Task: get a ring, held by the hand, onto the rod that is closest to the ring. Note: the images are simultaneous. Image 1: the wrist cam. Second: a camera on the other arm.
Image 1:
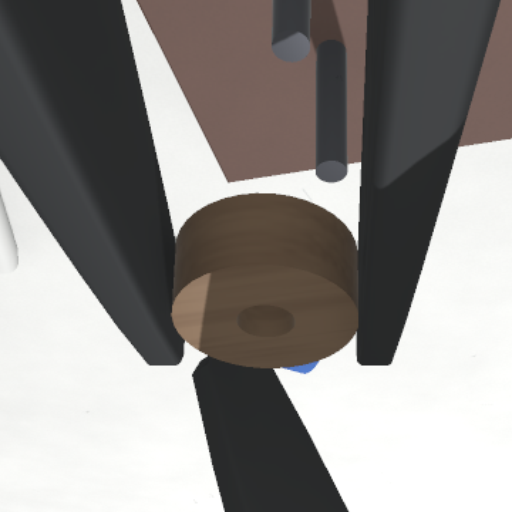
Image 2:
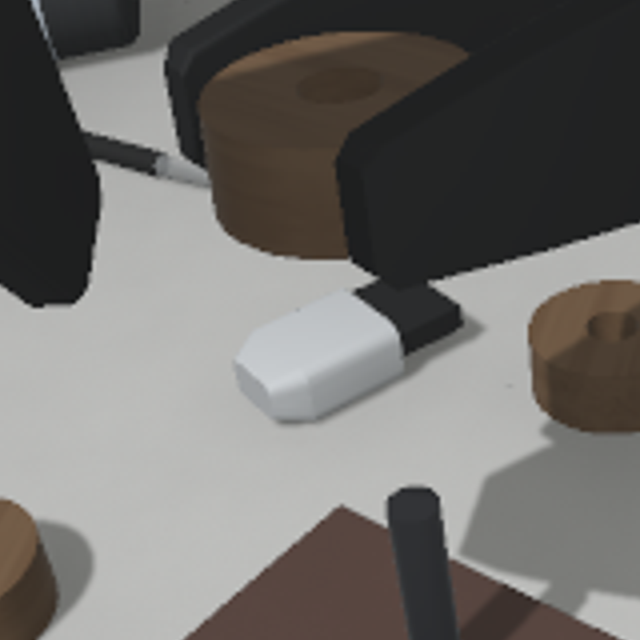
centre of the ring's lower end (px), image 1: (267, 254)
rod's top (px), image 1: (290, 46)
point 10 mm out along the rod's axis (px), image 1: (290, 92)
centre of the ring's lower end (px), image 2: (350, 191)
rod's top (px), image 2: (412, 503)
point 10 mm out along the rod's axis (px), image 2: (402, 440)
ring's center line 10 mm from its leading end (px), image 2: (341, 107)
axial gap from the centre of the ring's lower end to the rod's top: 42.3 mm
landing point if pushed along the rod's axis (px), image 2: (397, 490)
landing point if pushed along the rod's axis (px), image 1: (272, 45)
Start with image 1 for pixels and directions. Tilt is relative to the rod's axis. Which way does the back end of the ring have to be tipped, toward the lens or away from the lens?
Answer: Away from the lens
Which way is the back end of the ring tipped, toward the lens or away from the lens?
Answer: Toward the lens
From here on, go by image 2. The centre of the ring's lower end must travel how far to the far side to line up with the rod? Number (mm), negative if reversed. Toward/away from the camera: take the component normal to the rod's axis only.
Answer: -2.9
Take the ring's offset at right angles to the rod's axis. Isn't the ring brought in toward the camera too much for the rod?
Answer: No
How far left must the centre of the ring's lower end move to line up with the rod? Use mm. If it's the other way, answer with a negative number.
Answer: -1.5
